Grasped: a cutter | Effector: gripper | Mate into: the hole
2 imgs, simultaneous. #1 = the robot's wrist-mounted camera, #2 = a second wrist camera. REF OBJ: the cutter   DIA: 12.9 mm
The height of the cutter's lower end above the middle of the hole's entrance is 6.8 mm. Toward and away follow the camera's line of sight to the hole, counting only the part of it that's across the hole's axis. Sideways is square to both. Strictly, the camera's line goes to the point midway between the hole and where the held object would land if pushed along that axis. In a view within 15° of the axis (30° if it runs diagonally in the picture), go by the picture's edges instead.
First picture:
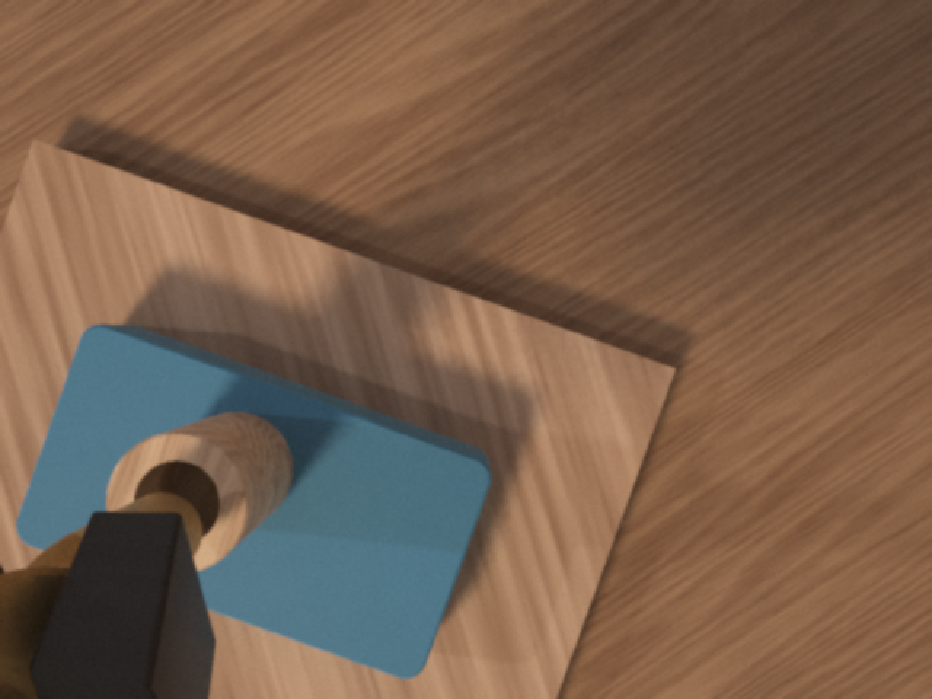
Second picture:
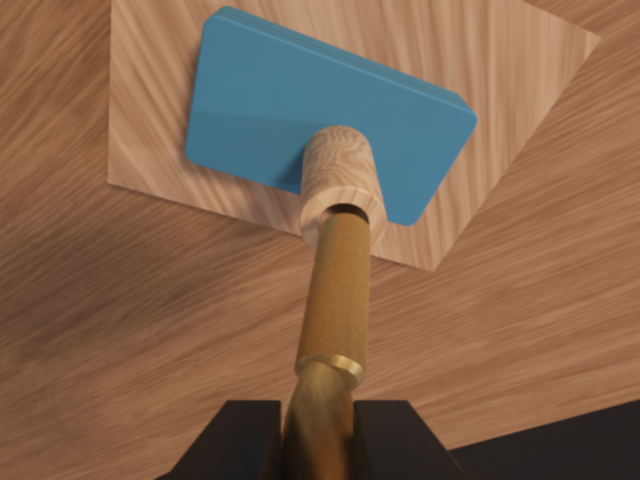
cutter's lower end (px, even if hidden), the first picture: (162, 531)
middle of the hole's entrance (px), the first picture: (176, 503)
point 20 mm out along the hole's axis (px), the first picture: (134, 528)
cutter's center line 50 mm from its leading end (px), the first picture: (70, 599)
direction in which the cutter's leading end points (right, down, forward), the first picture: [-0.12, 0.04, 0.99]
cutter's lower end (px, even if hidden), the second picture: (345, 230)
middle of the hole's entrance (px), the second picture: (342, 225)
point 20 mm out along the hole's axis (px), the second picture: (347, 276)
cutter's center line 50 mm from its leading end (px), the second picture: (322, 432)
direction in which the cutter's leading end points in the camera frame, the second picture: [0.12, -0.66, 0.74]
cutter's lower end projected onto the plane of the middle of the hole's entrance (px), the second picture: (344, 215)
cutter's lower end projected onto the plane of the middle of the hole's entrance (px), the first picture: (175, 523)

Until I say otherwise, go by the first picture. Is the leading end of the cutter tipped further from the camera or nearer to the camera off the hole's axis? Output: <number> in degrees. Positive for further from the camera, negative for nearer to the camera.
8

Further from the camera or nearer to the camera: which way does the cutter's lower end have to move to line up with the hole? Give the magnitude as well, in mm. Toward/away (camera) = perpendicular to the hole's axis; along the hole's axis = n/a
nearer, 2 mm

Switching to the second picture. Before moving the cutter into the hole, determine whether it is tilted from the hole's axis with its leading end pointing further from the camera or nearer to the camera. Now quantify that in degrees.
nearer, 3°

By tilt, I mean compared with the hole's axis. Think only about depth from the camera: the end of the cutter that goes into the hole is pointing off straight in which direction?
Toward the camera
